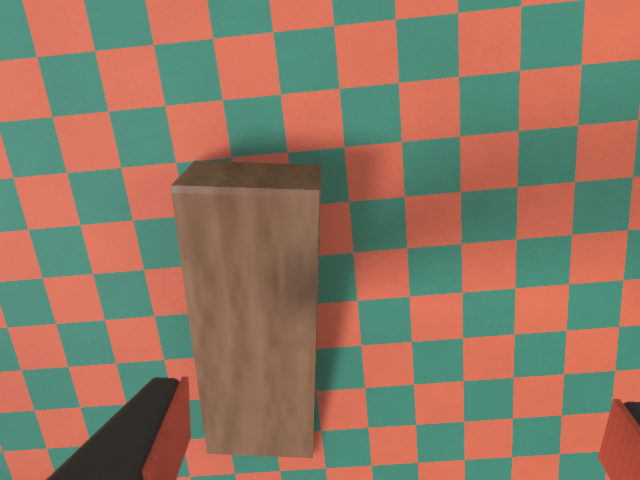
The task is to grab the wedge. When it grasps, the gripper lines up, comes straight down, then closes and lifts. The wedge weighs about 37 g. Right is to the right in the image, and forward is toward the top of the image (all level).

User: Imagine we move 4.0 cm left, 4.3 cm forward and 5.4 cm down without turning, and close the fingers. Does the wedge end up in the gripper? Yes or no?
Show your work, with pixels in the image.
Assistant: Open fingertips: (85, 167) and (411, 183)
Their height above the table: 0.5 cm
Way in: clear.
The fingers overlap it by 2.2 cm from their tips.
Width at the pads: 3.7 cm
Once gripped, the pads press on it head-on.
Weight: about 37 g
Center of mass: (255, 294), 3.6 cm horizontally from the middle of where it's gripped
The pads can hold that.
Answer: Yes
